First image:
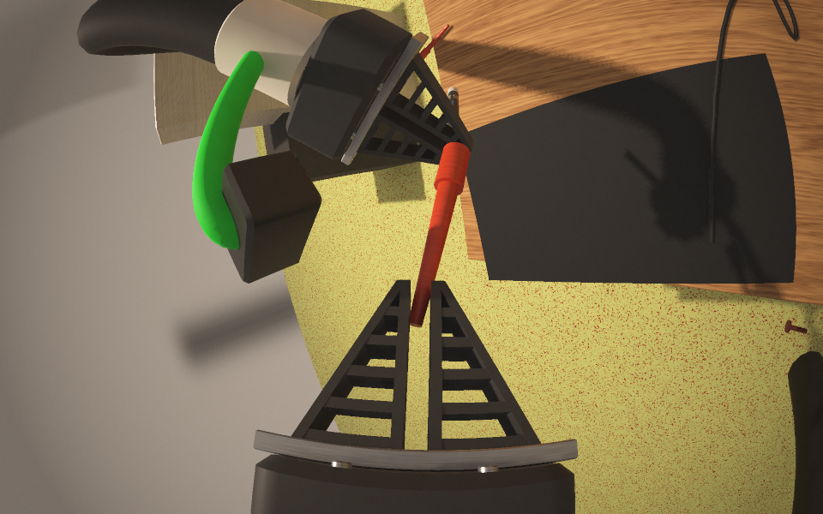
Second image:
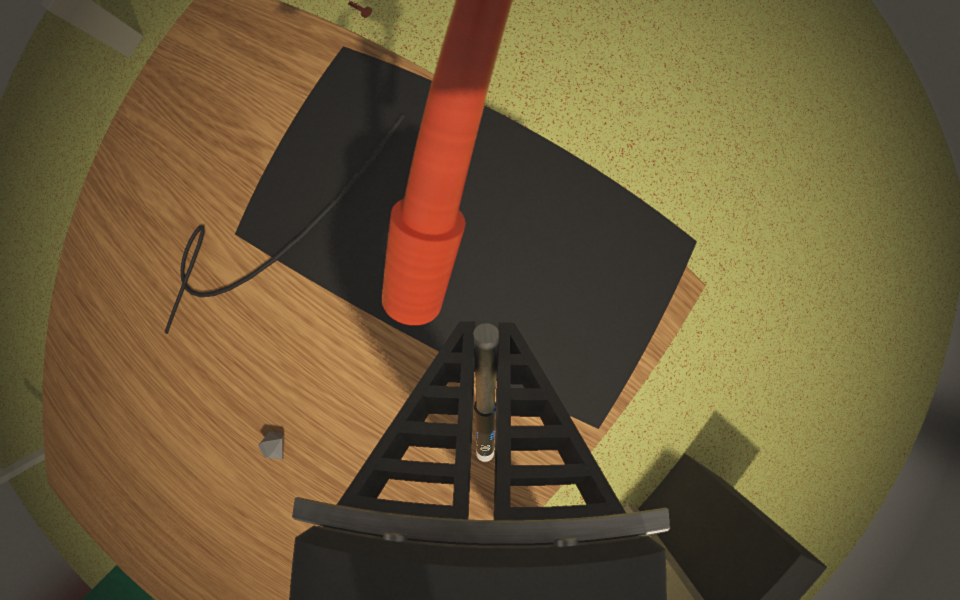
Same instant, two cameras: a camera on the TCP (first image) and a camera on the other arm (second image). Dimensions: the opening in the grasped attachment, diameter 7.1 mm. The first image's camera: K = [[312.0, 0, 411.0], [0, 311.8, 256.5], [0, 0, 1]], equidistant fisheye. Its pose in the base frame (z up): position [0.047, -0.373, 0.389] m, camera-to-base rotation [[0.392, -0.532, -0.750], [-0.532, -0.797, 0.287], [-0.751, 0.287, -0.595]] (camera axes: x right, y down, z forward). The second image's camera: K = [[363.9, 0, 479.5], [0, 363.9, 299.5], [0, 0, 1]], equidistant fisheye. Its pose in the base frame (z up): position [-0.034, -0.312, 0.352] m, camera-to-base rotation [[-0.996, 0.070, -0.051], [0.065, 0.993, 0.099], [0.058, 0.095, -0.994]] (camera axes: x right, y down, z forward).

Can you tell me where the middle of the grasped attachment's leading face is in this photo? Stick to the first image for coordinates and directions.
(456, 151)

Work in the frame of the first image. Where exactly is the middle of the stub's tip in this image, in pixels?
(452, 157)

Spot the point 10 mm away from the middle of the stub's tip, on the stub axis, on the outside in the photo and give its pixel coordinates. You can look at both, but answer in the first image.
(452, 167)

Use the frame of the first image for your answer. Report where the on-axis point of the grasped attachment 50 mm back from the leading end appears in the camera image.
(435, 242)

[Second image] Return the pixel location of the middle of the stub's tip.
(486, 333)

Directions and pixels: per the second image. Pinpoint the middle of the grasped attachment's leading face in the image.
(411, 301)

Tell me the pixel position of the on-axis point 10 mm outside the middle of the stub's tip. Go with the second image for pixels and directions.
(486, 308)

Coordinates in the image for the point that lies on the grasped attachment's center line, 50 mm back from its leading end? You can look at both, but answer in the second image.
(468, 56)

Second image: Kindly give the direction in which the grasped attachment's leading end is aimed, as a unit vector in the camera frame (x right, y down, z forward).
[-0.26, 0.64, 0.72]

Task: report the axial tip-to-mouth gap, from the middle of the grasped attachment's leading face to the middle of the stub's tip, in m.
0.0214 m

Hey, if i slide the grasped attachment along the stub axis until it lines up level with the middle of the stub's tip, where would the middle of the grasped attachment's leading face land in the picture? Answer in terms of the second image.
(424, 357)

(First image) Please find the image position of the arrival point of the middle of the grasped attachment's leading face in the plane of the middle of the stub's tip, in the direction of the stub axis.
(456, 130)

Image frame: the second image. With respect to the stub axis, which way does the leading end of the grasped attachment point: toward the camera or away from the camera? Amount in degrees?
Away, 3°

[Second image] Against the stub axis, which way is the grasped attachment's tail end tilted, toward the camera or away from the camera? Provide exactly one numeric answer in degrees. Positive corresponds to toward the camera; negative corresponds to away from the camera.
+3

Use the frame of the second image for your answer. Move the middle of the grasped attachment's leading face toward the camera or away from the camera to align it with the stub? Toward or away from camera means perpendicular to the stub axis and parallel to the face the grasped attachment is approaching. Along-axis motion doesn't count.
Away

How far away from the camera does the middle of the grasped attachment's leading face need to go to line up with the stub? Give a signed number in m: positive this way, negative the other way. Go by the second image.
+0.0056

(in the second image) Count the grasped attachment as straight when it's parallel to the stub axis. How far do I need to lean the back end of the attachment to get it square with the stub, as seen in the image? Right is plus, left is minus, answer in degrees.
-15°
